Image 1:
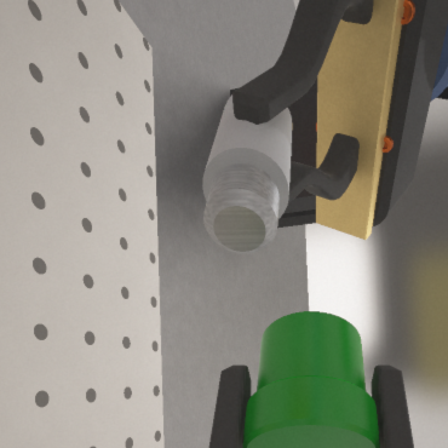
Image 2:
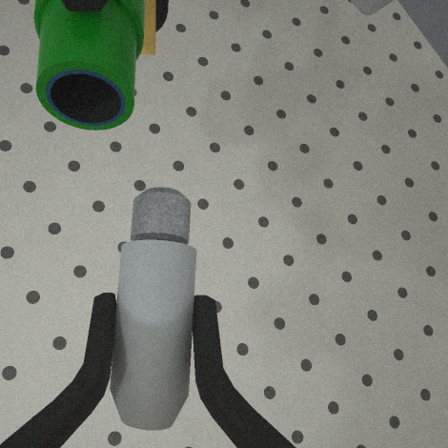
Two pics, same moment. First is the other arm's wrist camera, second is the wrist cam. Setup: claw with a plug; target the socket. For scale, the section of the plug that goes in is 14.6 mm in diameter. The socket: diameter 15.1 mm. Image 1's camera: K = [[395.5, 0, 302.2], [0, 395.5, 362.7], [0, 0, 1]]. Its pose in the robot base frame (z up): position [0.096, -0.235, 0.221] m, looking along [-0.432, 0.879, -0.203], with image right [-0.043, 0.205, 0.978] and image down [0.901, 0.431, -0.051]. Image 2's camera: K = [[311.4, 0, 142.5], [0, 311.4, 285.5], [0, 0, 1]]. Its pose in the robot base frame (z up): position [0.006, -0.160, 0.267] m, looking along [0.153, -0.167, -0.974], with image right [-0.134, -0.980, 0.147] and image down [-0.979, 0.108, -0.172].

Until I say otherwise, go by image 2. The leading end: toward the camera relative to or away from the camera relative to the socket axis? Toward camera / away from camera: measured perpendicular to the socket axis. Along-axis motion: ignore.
Away
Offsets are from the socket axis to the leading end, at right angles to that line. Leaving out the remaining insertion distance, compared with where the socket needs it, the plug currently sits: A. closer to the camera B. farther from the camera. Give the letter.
B
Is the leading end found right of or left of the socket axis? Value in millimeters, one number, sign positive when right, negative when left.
19
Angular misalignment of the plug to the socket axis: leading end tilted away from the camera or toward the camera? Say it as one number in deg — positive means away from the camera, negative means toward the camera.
-0.8
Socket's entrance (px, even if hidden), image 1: (311, 345)
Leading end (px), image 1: (239, 230)
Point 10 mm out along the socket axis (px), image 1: (311, 310)
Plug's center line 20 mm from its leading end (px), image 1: (248, 178)
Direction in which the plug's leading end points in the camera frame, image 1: [0.00, 0.79, -0.61]
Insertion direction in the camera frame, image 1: [-0.01, 0.81, -0.58]
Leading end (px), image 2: (162, 195)
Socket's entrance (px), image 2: (86, 101)
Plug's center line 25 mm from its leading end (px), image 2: (155, 293)
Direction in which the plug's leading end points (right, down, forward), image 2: [0.07, -0.99, 0.10]
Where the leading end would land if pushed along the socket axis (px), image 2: (164, 139)
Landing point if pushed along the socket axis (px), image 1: (230, 283)
